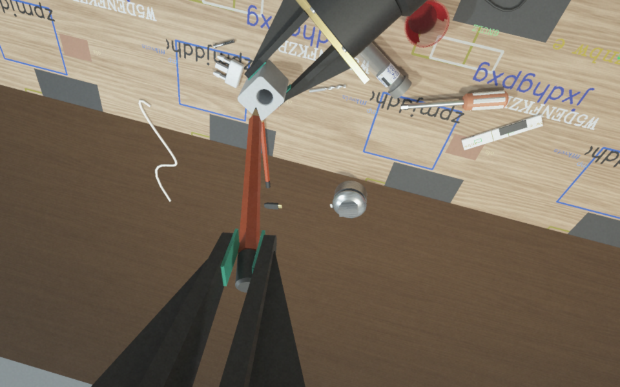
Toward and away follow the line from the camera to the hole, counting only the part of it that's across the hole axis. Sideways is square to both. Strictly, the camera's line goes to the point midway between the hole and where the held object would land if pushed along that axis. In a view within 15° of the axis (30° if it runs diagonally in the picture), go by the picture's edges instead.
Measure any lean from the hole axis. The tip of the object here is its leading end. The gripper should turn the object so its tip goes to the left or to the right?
So the tip goes to the right.
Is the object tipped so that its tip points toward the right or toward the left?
Its tip points toward the left.
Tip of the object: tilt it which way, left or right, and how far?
7.2° to the right
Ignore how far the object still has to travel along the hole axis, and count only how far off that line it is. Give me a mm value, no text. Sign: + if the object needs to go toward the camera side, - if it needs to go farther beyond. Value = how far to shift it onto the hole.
-2.1
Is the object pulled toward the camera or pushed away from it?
pulled
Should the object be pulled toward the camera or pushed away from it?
pushed
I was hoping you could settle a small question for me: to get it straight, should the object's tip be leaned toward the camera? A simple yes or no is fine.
Yes
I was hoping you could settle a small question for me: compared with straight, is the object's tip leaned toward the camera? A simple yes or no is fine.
No
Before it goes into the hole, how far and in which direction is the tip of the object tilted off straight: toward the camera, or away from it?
5.7° away from the camera
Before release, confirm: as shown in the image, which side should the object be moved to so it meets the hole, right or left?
Right
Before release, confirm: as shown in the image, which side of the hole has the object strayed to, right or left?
Left
